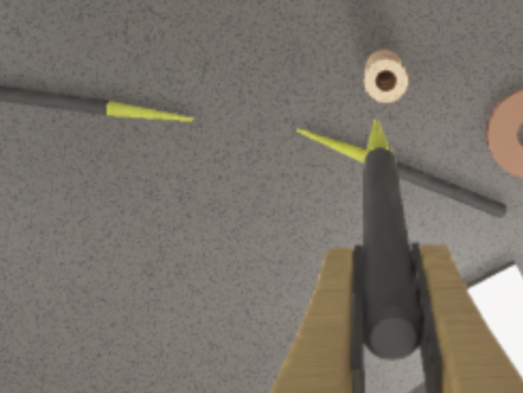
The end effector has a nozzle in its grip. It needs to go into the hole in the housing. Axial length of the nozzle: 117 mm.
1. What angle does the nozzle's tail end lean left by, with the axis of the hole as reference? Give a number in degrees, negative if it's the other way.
-1

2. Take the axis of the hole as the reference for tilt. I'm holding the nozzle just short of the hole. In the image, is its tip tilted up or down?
Up

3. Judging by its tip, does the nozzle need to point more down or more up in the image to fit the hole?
down
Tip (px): [376, 121]
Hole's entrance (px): [386, 80]
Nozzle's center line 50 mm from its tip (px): [380, 172]
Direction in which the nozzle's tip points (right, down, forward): [-0.04, -0.26, 0.97]

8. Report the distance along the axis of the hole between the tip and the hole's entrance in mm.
Can't tell exactly when looking along the axis: roughly 77 to 105 mm. A side view would settle it.
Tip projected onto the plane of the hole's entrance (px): [375, 83]
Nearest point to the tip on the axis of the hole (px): [391, 117]
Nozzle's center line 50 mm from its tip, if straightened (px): [377, 163]
